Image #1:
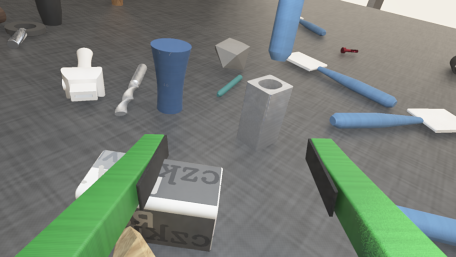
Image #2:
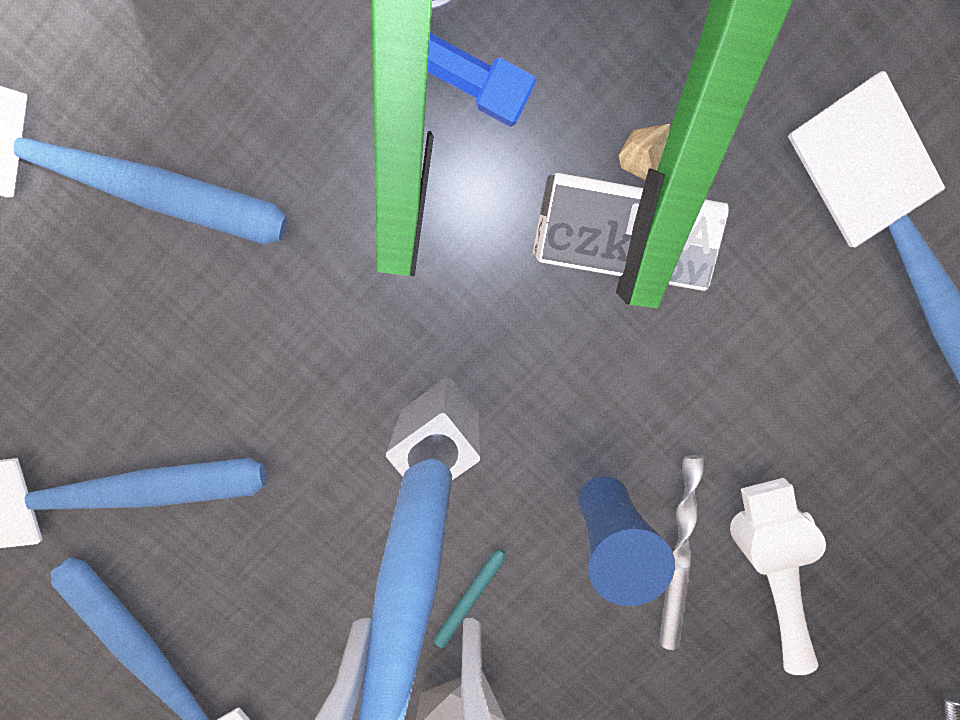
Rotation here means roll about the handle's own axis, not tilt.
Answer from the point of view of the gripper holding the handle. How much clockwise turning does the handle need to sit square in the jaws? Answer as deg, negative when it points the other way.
24

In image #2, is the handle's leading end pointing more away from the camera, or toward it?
Away
